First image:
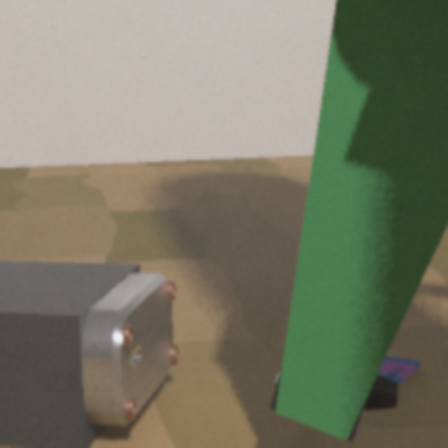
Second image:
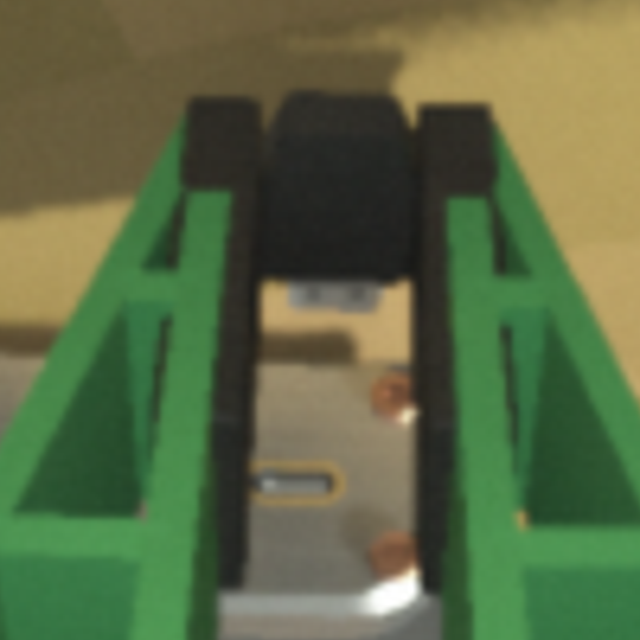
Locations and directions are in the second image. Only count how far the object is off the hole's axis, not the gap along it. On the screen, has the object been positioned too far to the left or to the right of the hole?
It has been positioned too far to the right.
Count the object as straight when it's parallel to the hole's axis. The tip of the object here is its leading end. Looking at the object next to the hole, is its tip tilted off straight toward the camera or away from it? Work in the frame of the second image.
Its tip is tilted off toward the camera.
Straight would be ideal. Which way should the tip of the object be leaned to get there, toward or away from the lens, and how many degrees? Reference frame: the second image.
Away from the lens, 3°
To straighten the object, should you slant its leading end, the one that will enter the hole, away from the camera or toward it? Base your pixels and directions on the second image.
away
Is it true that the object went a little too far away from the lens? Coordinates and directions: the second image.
Yes
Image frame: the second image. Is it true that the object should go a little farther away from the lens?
No
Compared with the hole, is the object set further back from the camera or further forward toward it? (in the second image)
Further back
